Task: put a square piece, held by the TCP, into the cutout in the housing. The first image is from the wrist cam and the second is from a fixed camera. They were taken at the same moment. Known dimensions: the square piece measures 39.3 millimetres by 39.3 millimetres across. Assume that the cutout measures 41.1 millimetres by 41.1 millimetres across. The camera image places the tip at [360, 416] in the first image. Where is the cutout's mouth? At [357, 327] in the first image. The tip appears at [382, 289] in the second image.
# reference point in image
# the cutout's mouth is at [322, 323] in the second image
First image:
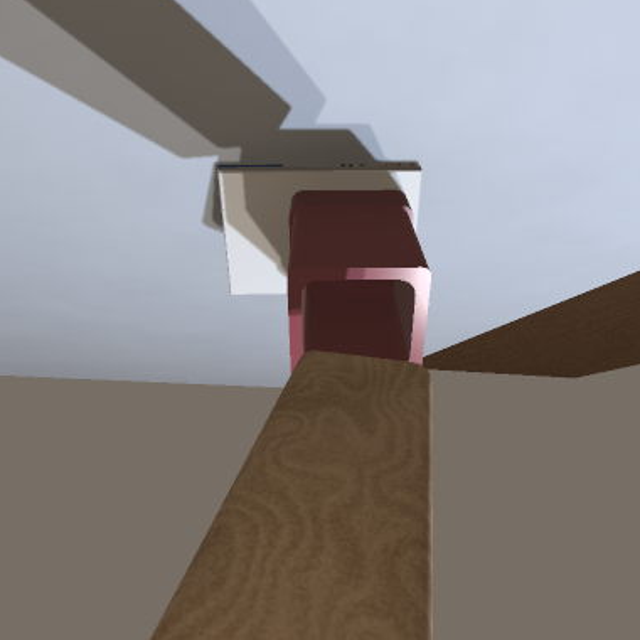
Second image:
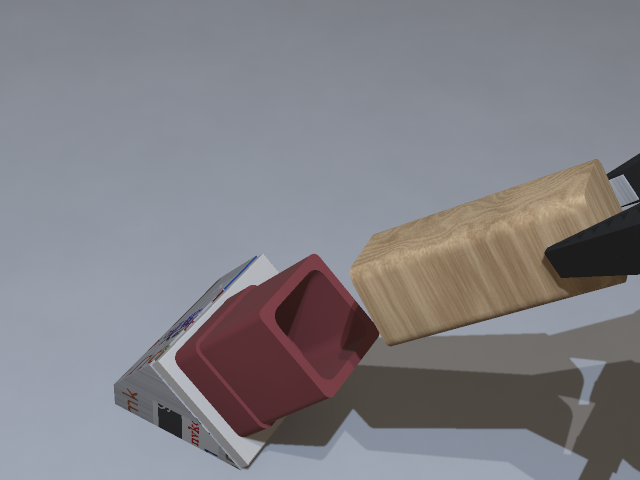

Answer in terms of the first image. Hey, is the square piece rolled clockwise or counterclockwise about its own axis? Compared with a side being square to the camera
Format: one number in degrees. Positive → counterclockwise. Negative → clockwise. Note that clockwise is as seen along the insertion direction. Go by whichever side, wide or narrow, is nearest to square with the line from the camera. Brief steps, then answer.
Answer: Across its tip, its midline runs from [296, 407] to [427, 426]
Square to the camera, that would run from [297, 398] to [426, 435]
So it's rolled about 9° counterclockwise
Answer: 9
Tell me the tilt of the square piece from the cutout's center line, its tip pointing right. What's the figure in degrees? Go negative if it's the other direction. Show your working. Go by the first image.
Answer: Tip at [360, 416]
50 mm back along its center line: [328, 555]
If it were straight, that would be at [377, 598]
The difference has a component of 43.4 px left
At about 4.82 px/mm, that's 43.4 / 4.82 = 9.0 mm
Its back end leans asin(9.0 / 50) = 10° that way, so its tip points right
Answer: 10
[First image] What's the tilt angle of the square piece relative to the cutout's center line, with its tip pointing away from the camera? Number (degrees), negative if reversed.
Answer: 14
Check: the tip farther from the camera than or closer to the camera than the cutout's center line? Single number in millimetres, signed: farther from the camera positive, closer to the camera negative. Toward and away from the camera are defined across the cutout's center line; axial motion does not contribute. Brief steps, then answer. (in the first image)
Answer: The first image: tip at [360, 416], cutout at [357, 327]
The second image: tip at [382, 289], cutout at [322, 323]
Let g be the gap along the axis, d the offset away from the first image's camera, and s the offset to the right in the first image
s ≈ -1.9 mm
In the first image it looks 26.2 mm out along the axis: 0.6 g + 0.8 d + 0.01 s = 26.2
In the second image it looks 29.8 mm out along the axis: 0.68 g - 0.3 d - 0.67 s = 29.8
Solving: g = 42.4 mm, d = 1.0 mm
Answer: 1.0
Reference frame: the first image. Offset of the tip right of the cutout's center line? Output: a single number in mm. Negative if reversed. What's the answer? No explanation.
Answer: -1.9
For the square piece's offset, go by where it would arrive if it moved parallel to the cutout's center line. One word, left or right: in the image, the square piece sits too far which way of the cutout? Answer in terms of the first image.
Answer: left
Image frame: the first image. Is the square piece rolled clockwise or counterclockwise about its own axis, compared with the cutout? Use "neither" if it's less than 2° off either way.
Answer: neither
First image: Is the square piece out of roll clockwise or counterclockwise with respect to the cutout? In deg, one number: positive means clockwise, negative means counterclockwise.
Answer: 1
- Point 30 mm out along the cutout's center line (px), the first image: [363, 384]
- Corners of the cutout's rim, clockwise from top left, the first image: [300, 280], [416, 279], [408, 369], [303, 370]
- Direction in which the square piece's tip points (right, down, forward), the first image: [0.21, -0.23, 0.95]
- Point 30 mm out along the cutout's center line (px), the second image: [363, 302]
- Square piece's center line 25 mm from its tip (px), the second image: [433, 273]
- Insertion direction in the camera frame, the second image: [-0.61, 0.36, 0.71]
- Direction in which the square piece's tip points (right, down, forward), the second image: [-0.82, 0.28, 0.50]
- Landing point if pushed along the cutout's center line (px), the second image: [322, 319]
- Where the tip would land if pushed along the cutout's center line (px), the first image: [352, 329]
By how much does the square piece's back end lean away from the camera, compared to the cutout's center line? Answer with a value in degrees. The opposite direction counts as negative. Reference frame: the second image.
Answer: 15
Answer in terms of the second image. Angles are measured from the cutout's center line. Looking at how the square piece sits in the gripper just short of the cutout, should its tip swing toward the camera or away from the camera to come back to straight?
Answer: Its tip should swing 15° away from the camera.
